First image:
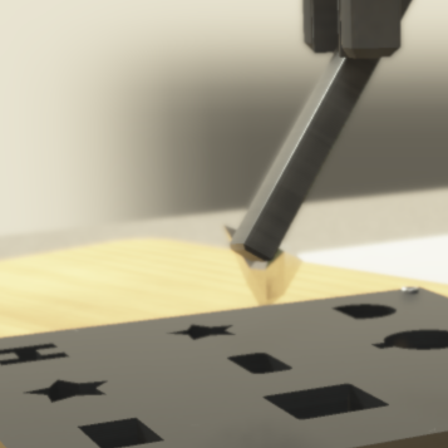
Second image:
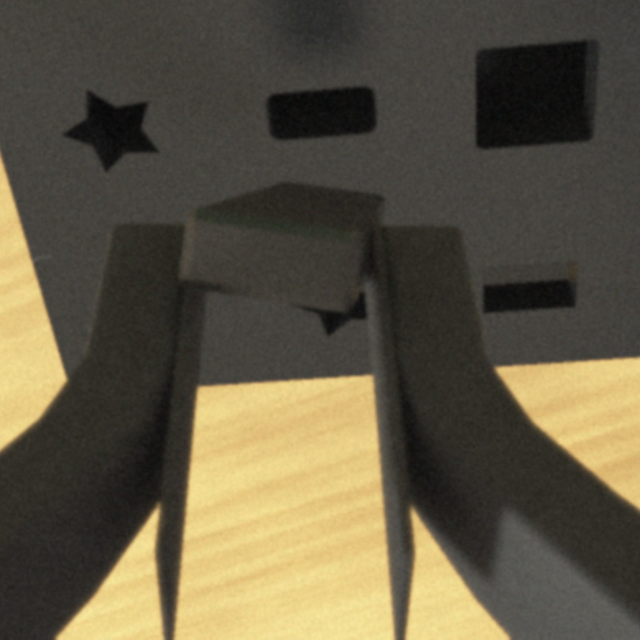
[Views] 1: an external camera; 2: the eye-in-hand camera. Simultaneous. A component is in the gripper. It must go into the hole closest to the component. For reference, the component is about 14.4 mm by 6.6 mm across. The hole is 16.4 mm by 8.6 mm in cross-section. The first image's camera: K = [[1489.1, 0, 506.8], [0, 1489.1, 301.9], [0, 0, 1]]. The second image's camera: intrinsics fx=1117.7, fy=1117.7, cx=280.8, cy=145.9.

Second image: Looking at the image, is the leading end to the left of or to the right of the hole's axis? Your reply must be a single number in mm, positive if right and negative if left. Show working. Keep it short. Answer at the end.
Leading end at (330, 211), hole at (321, 113)
Gap along the axis ≈ 21.9 mm
Pushed straight in, it lands at (325, 122)
Its miss has a component of 3.6 px right
Scale that way ≈ 6.67 px/mm
Offset = 3.6 / 6.67 = 0.5 mm
=> 0.5
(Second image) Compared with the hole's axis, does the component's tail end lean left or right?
Left
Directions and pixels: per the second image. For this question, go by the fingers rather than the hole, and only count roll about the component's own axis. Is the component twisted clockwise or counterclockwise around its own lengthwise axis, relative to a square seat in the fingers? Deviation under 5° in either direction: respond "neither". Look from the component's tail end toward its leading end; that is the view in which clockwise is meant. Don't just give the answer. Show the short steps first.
Across its leading end, its midline runs from (283, 205) to (376, 218)
Square in the fingers, that would run from (283, 211) to (376, 212)
So it's rolled about 7° clockwise
=> Clockwise
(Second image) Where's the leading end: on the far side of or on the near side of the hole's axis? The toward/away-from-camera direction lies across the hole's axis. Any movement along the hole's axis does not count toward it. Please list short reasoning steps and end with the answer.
The second image: leading end at (330, 211), hole at (321, 113)
The first image: leading end at (248, 256), hole at (259, 363)
Let g be the gap along the axis, d the offset away from the second image's camera, and s the offset to the right in the second image
s ≈ 0.5 mm
In the second image it looks 13.2 mm out along the axis: 0.54 g + 0.84 d = 13.2
In the first image it looks 20.9 mm out along the axis: 0.97 g - 0.08 d - 0.24 s = 20.9
Solving: g = 21.8 mm, d = 1.7 mm
=> Far side
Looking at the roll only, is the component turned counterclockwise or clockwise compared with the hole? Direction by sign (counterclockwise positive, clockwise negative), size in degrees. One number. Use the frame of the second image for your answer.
-11
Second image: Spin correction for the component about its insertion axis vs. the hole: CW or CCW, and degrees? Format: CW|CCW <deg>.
CCW 11
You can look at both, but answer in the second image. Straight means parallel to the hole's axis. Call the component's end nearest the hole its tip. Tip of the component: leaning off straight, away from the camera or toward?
Away
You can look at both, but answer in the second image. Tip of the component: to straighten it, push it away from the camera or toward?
Toward
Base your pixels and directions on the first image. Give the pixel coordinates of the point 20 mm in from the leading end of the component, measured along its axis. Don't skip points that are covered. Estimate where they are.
(296, 167)
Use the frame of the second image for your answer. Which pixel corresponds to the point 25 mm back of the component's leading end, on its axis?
(312, 225)
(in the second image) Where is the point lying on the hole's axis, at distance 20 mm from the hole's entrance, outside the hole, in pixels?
(325, 193)
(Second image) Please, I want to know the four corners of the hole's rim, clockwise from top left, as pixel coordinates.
(264, 94), (374, 84), (378, 133), (270, 141)
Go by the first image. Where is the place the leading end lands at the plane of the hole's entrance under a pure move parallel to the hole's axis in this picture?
(252, 364)
